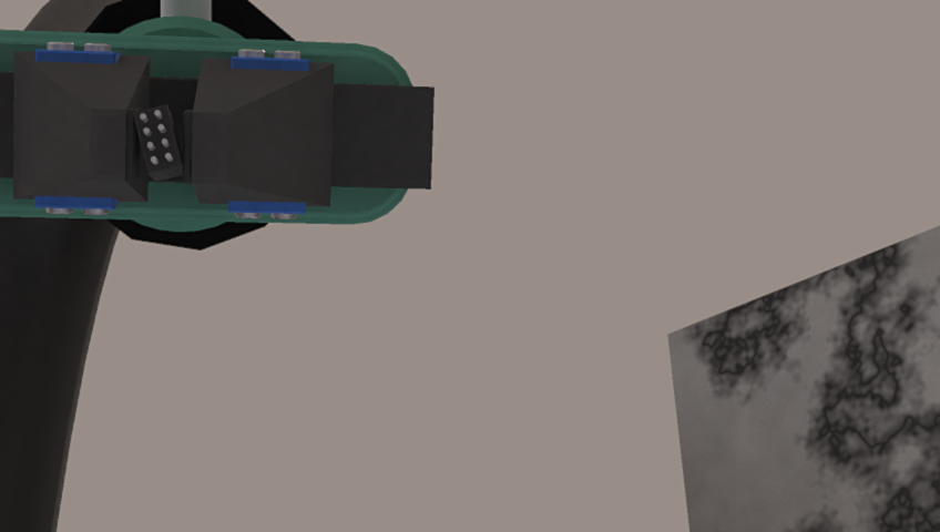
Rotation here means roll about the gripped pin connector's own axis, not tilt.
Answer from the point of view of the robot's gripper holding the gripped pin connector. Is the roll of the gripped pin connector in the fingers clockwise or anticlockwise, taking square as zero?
Clockwise
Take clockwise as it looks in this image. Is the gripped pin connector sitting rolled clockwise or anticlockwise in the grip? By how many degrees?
Anticlockwise, 15 degrees
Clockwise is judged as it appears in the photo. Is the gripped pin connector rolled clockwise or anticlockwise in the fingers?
Anticlockwise
